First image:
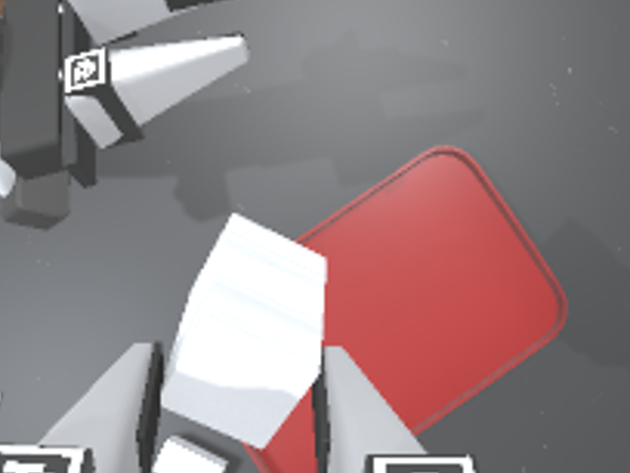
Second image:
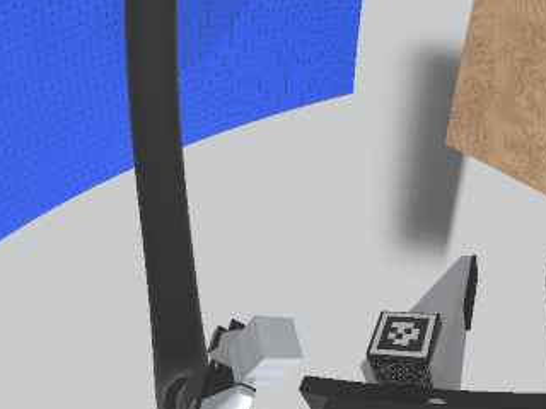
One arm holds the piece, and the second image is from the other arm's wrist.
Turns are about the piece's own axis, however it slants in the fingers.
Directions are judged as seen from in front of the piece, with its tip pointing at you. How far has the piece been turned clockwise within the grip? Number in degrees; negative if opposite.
-25

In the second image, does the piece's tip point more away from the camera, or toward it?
toward

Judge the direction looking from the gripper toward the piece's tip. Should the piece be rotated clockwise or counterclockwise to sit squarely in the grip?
counterclockwise
